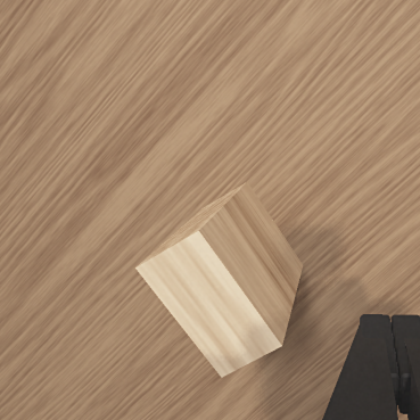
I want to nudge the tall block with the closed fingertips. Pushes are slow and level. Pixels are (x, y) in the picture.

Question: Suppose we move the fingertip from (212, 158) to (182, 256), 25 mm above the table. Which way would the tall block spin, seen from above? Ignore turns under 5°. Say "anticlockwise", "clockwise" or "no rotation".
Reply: anticlockwise
